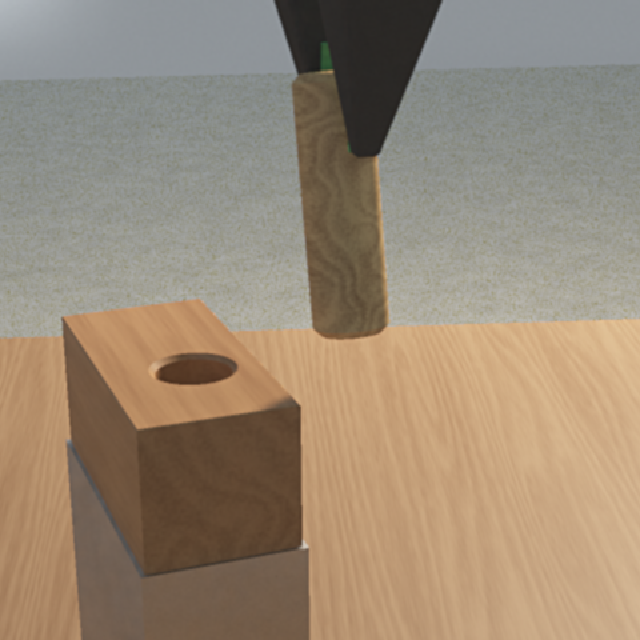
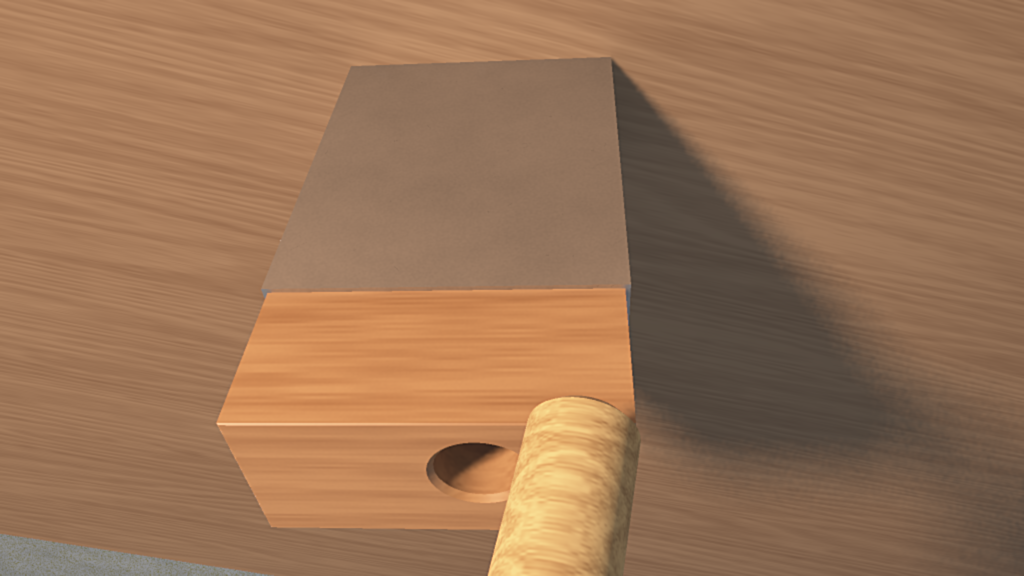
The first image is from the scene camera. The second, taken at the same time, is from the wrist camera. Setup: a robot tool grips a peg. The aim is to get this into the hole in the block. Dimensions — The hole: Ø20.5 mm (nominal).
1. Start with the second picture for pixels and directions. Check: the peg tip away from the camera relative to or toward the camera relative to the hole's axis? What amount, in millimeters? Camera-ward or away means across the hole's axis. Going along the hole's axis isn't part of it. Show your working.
The second picture: tip at (585, 423), hole at (479, 474)
The first picture: tip at (351, 333), hole at (193, 368)
Let g be the gap along the axis, d the offset away from the second picture's camera, and s the offset to the right in the second picture
s ≈ 19.9 mm
In the second picture it looks -9.9 mm out along the axis: 0.84 g + 0.54 d - 0.04 s = -9.9
In the first picture it looks 39.9 mm across the axis (right is positive): -0.98 d + 0.2 s = 39.9
Solving: g = 12.7 mm, d = -36.7 mm
Final answer: 36.7 mm toward
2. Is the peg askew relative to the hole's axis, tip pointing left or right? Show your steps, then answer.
Tip at (585, 423)
20 mm back along its center line: (564, 528)
If it were straight, that would be at (587, 529)
The difference has a component of 22.7 px left
At about 6.51 px/mm, that's 22.7 / 6.51 = 3.5 mm
Its back end leans asin(3.5 / 20) = 10° that way, so its tip points right
Final answer: right
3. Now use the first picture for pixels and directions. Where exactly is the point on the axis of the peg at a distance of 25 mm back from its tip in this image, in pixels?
(343, 233)
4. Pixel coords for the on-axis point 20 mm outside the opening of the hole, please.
(190, 295)
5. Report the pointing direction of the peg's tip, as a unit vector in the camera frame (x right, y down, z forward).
[0.09, 0.97, 0.23]
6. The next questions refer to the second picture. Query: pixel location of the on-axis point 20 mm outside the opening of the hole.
(471, 560)
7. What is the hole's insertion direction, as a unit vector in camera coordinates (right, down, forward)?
[0.05, -0.69, 0.72]
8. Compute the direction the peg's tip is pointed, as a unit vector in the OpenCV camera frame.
[0.22, -0.69, 0.69]
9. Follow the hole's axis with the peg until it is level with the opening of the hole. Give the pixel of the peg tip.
(584, 367)
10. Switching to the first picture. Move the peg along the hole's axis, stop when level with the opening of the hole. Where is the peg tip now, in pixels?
(351, 380)
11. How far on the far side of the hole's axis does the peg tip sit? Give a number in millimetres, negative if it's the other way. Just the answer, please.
-10.1
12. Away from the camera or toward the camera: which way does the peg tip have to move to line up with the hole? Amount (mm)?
10.1 mm away
